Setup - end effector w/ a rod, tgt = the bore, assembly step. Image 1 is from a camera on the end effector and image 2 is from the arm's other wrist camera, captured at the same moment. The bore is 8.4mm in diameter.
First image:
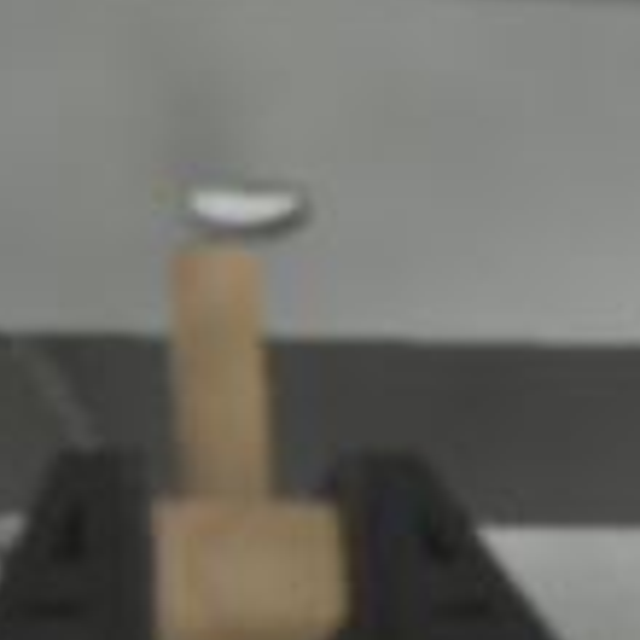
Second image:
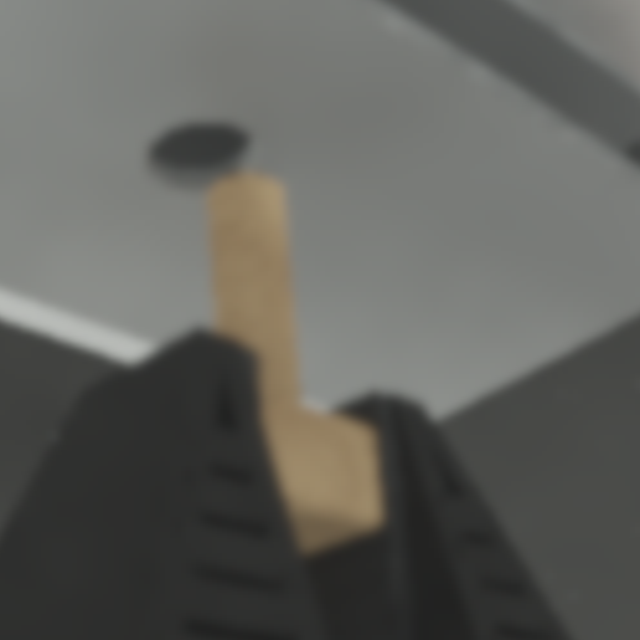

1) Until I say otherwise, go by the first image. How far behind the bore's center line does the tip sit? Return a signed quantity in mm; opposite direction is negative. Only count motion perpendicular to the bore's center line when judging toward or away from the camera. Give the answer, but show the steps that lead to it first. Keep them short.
The first image: tip at [208, 254], bore at [249, 213]
The second image: tip at [244, 184], bore at [201, 157]
Let g be the gap along the axis, d the offset away from the first image's camera, and s the offset to the right in the first image
s ≈ -3.2 mm
In the first image it looks 2.7 mm out along the axis: 0.87 g + 0.49 d + 0.01 s = 2.7
In the second image it looks 2.6 mm out along the axis: 0.8 g - 0.5 d - 0.32 s = 2.6
Solving: g = 2.6 mm, d = 1.0 mm
Answer: 1.0

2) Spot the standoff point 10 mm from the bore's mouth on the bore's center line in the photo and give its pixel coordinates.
[260, 339]

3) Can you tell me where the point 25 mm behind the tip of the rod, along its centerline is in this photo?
[231, 581]

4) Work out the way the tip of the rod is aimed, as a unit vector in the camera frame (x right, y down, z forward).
[-0.02, -0.87, 0.48]

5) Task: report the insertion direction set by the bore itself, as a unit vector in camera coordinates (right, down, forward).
[-0.02, -0.91, 0.42]

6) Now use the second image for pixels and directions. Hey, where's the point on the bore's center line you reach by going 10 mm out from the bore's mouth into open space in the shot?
[213, 259]

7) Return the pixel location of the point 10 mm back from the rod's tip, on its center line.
[252, 293]

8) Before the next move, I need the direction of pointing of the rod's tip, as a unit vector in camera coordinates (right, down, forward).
[-0.02, -0.87, 0.48]

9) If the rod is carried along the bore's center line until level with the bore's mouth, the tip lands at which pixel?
[241, 159]

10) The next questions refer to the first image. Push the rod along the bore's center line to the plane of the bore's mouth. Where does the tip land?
[206, 223]
